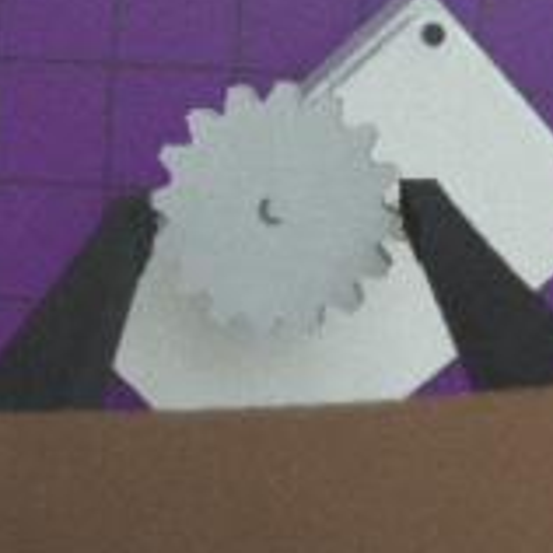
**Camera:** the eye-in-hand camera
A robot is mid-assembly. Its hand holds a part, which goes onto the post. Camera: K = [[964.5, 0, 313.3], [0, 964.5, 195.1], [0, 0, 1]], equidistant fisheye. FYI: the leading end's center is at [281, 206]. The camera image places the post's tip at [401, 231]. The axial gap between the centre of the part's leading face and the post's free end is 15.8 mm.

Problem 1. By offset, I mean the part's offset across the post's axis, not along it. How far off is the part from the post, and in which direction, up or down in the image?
9.5 mm up
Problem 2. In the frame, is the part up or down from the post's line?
It's up from the line in the frame.
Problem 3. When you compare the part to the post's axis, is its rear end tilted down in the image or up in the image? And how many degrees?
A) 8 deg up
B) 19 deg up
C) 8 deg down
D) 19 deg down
A
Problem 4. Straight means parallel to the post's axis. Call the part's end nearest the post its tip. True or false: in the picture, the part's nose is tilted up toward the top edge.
False
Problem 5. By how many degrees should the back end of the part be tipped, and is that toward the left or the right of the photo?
7°, toward the right.
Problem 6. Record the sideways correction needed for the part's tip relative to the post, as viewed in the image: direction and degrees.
Left, 7°
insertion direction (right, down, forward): [0.03, -0.23, 0.97]
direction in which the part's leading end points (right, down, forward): [0.14, -0.10, 0.99]
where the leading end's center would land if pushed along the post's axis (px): [285, 188]
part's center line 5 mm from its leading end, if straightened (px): [279, 212]
